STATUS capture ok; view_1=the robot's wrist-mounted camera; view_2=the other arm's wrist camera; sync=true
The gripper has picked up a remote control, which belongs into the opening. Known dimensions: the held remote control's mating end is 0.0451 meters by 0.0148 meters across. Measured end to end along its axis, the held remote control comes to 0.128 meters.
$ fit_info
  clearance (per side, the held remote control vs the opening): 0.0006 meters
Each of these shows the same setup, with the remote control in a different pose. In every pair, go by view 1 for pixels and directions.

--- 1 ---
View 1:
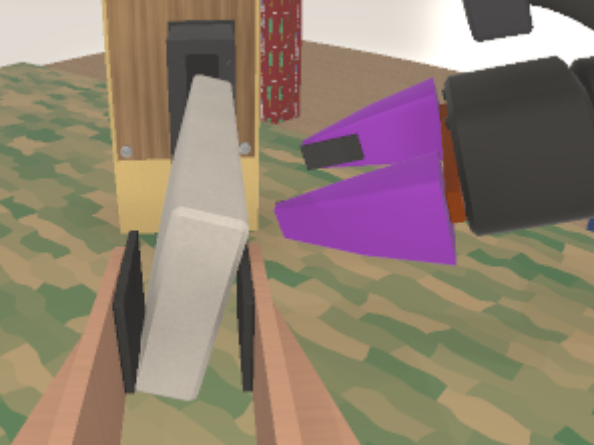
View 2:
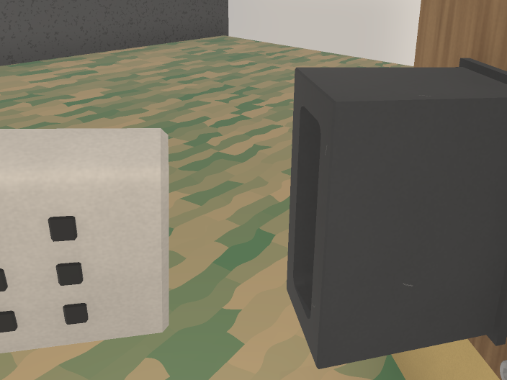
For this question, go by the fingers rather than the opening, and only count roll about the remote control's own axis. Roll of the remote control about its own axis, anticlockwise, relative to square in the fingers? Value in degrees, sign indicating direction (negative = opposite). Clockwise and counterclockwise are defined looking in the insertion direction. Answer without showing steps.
-15

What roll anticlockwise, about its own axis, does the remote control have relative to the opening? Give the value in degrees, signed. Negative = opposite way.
-15

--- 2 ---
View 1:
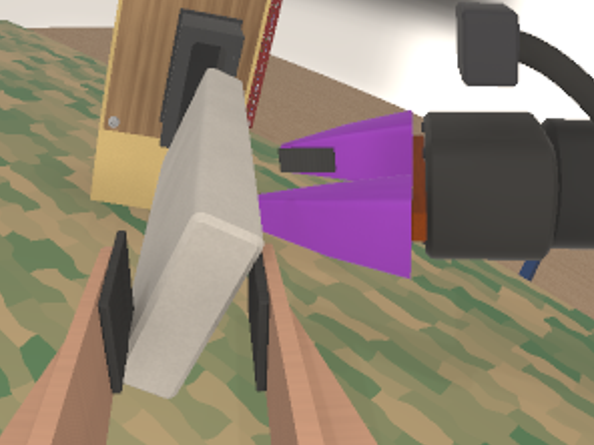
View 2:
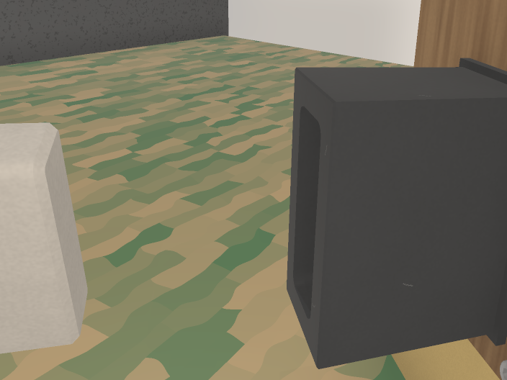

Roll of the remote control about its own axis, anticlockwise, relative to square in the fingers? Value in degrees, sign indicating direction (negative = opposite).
-26

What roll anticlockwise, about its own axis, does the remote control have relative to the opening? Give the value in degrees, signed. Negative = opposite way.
-14

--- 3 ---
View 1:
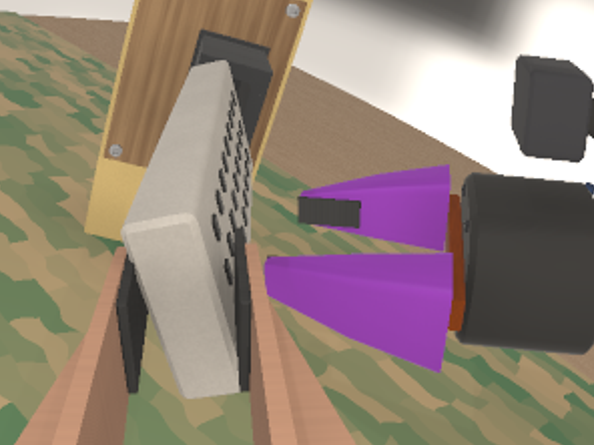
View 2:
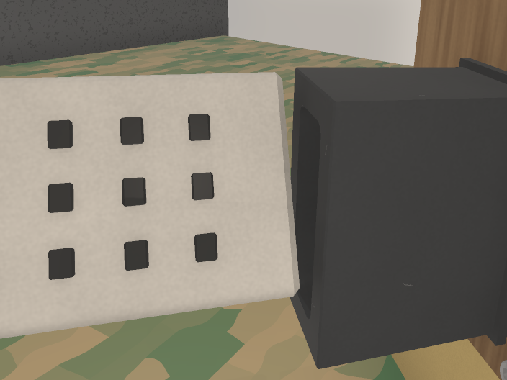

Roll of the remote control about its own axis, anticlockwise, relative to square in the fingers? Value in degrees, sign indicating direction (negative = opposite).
+13

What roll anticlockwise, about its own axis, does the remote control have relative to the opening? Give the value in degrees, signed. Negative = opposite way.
+29

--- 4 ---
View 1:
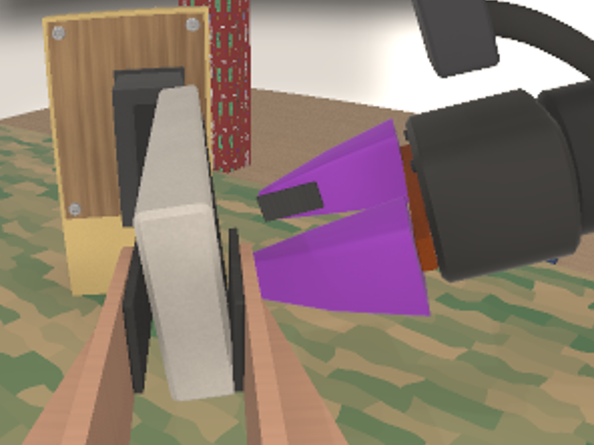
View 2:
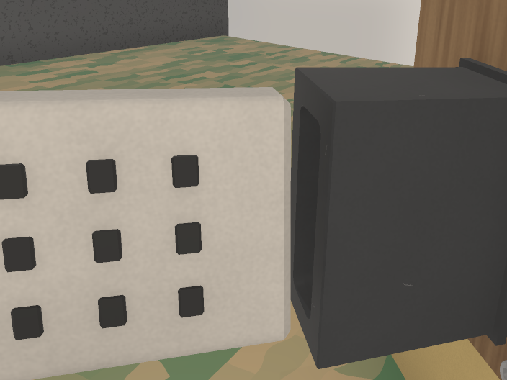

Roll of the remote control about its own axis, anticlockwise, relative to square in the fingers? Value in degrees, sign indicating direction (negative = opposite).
+7

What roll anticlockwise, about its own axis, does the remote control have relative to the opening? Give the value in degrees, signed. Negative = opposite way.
+6
